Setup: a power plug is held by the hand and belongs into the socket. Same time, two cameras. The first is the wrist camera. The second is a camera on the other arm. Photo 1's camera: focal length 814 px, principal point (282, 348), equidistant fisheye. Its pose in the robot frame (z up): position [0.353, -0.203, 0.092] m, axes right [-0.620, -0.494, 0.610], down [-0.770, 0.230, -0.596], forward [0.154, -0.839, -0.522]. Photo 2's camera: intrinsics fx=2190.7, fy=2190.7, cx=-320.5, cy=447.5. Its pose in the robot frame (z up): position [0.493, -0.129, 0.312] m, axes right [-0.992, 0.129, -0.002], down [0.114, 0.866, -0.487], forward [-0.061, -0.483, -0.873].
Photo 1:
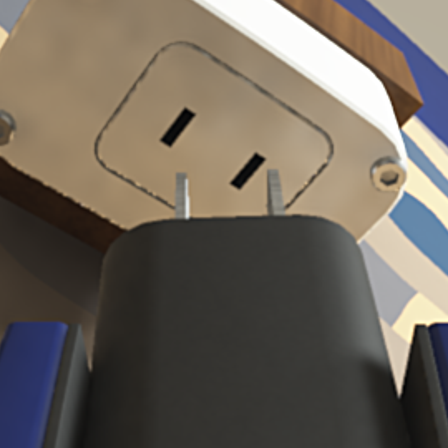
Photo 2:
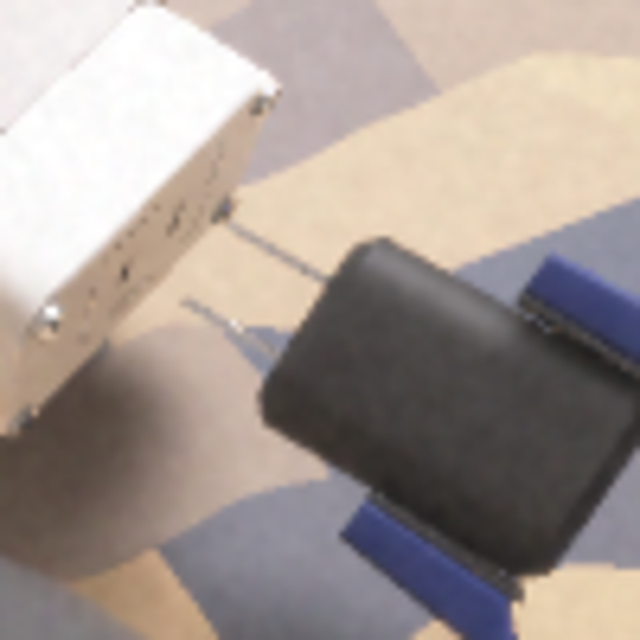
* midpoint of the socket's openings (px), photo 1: (213, 149)
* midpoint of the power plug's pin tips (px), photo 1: (227, 188)
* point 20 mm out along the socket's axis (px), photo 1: (206, 223)
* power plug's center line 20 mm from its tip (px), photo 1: (233, 278)
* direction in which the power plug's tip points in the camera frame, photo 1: [-0.09, -0.70, 0.70]
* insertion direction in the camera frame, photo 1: [-0.02, -0.67, 0.74]
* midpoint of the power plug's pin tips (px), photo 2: (207, 262)
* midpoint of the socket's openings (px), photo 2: (151, 244)
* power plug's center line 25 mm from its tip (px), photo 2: (356, 350)
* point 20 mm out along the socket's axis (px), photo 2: (262, 320)
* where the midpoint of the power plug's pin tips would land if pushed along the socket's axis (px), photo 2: (162, 232)
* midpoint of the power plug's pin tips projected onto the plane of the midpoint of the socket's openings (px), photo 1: (228, 160)
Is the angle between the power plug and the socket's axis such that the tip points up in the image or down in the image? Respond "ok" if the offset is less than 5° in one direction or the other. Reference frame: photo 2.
ok
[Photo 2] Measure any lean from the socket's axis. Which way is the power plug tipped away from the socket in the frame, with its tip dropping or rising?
dropping
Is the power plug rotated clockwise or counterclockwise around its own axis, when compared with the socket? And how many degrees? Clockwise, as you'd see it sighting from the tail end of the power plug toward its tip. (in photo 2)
36° counterclockwise
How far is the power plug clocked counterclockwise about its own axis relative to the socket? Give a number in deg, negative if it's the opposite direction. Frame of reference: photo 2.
36
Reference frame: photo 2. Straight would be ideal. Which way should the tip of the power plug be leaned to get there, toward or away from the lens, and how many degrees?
Away from the lens, 2°
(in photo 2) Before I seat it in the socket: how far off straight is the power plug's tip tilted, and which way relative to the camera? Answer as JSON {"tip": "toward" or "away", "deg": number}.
{"tip": "toward", "deg": 2}
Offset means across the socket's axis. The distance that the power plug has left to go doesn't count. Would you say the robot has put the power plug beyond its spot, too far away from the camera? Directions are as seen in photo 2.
Yes
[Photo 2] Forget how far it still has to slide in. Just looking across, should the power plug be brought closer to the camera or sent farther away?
closer
